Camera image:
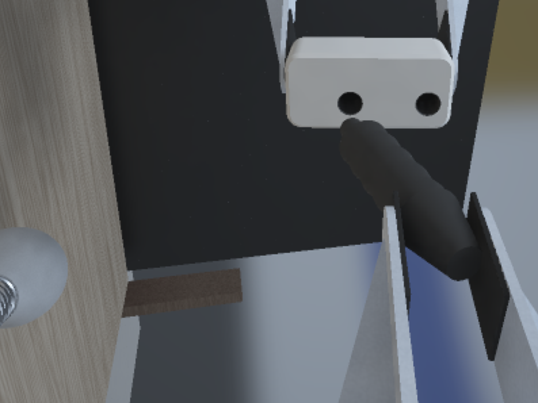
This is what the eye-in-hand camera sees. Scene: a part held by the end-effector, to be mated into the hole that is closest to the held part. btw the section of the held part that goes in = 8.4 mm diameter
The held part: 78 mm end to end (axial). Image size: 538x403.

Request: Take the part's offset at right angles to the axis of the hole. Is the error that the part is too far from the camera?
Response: Yes

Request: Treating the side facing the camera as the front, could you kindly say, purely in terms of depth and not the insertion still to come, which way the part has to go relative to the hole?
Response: Toward the front

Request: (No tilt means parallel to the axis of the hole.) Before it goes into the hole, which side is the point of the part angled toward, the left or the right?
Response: It's angled toward the left.

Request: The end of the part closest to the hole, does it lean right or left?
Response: It leans left.

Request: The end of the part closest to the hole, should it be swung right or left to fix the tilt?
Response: It should be swung right.
